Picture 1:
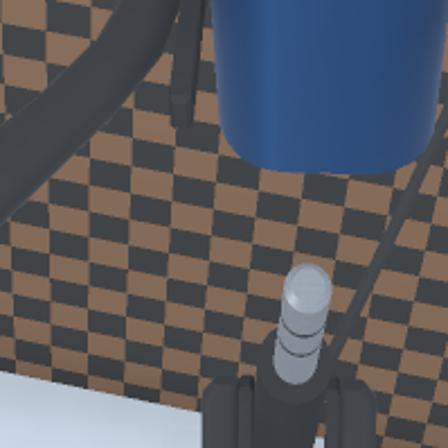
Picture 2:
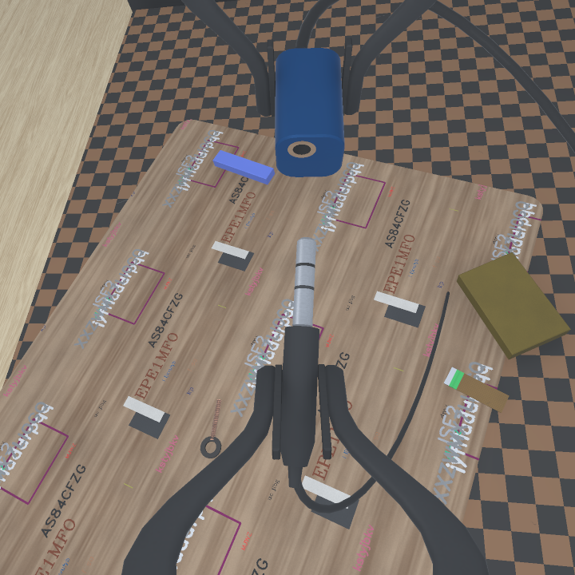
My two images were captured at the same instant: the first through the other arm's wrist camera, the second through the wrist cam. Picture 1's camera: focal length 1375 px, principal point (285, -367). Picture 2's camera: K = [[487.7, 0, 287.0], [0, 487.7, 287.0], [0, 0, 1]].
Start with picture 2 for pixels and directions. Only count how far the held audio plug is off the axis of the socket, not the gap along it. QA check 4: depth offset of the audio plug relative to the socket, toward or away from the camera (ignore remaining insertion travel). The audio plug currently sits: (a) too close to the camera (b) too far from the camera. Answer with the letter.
a
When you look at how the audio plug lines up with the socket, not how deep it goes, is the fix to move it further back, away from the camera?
Yes
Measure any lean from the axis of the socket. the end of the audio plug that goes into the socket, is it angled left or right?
right
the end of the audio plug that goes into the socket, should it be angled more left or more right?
left
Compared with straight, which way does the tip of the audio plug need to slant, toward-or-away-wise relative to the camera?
Away from the camera
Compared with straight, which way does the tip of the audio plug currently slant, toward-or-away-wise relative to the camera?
Toward the camera
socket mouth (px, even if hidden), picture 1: (301, 110)
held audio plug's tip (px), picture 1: (308, 285)
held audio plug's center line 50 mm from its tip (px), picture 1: (287, 405)
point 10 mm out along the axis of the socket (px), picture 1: (301, 155)
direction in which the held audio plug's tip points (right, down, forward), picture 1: [0.06, -0.71, -0.70]
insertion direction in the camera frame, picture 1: [-0.01, -0.76, -0.65]
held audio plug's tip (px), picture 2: (306, 239)
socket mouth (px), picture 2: (301, 149)
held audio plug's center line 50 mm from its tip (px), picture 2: (299, 393)
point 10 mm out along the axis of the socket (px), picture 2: (302, 173)
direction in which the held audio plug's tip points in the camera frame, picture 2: [0.06, -0.97, 0.24]
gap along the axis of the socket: 36.9 mm
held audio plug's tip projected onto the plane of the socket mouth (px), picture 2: (304, 143)
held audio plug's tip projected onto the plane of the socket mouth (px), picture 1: (310, 138)
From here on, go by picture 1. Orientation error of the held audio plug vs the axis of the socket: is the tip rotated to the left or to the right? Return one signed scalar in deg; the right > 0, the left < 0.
4
